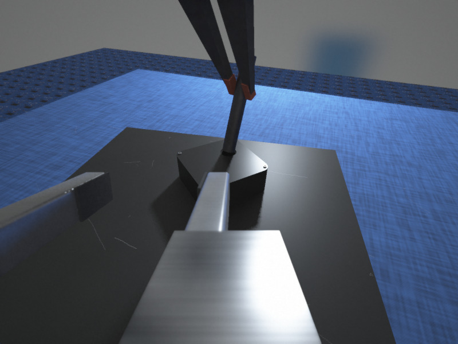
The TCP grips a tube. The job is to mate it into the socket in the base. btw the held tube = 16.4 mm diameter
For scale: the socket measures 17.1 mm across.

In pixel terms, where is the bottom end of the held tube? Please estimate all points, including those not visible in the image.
(228, 150)

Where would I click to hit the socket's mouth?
(228, 151)

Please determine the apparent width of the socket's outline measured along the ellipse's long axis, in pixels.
13 px

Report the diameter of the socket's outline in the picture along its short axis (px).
7 px

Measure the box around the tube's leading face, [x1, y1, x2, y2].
[222, 148, 234, 152]

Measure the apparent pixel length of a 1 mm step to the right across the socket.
0.8

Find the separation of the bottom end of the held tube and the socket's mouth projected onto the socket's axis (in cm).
0.27 cm

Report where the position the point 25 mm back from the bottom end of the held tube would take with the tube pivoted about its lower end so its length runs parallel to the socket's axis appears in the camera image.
(228, 133)

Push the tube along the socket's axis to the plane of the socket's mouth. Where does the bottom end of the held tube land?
(228, 152)

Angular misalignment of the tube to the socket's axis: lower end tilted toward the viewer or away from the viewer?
toward

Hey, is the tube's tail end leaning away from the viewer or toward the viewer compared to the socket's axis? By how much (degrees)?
away, 15°

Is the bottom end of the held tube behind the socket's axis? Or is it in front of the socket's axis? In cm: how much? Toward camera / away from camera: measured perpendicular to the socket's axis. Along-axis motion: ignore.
Can't tell exactly from this view: probably between 1.00 cm in front and 0.00 cm. I'd look again from closer, or from another side.

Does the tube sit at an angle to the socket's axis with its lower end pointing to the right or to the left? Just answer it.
left
